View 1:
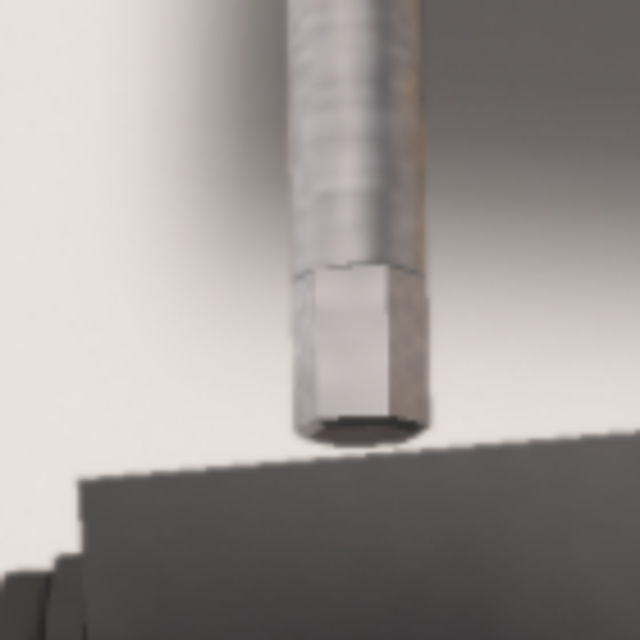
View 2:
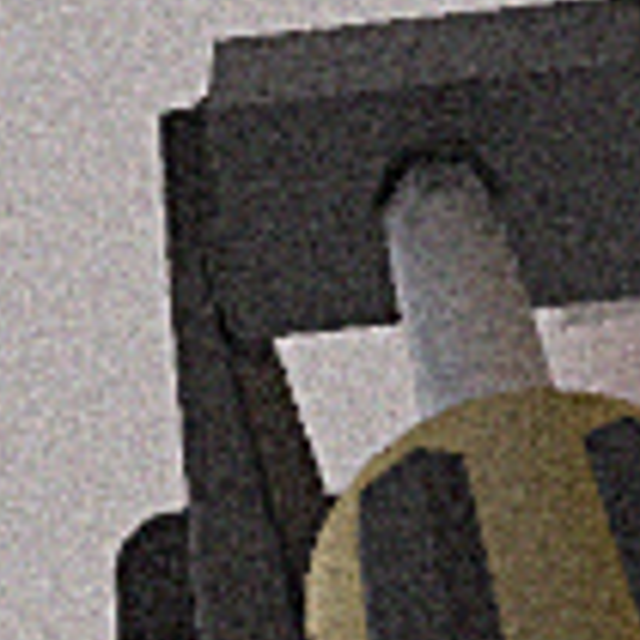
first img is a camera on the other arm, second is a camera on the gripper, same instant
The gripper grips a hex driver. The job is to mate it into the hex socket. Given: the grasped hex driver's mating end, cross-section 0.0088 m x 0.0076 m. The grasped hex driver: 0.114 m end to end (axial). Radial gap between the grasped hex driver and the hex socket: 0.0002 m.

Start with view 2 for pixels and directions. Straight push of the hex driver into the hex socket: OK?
No. Swing the hex driver's back end 3° to the left and 5° away from the viewer, pivoting on its tip. Roll it 6° anticlockwise, as seen from its back end. Then guide it straight in.
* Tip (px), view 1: (361, 437)
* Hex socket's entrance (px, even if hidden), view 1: (363, 470)
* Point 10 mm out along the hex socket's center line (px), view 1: (350, 312)
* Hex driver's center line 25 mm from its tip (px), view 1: (355, 59)
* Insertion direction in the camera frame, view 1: [0.08, 0.99, -0.15]
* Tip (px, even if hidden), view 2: (439, 210)
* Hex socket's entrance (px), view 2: (438, 201)
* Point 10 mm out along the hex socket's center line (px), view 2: (440, 252)
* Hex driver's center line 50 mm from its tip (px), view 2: (497, 441)
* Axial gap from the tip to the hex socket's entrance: 2.1 mm
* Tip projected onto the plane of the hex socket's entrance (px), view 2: (439, 200)
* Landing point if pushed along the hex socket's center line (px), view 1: (364, 470)
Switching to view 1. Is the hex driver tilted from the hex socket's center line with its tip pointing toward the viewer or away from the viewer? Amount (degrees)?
Toward, 5°
